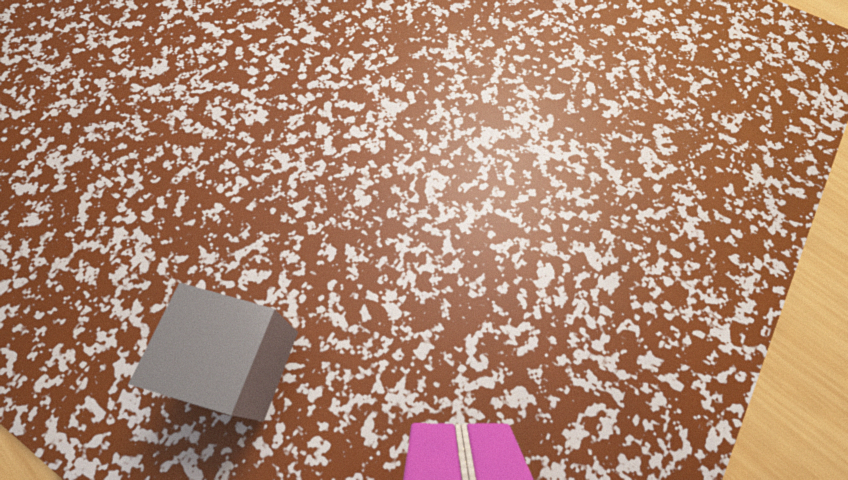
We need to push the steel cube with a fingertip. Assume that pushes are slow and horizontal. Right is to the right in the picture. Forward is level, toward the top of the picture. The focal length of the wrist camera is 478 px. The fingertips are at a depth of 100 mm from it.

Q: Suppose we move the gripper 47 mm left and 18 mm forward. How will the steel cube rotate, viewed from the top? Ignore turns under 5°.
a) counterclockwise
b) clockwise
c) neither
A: c

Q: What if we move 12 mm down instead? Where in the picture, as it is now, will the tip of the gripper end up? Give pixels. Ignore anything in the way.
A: (455, 448)

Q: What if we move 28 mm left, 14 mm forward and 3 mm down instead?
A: (332, 378)
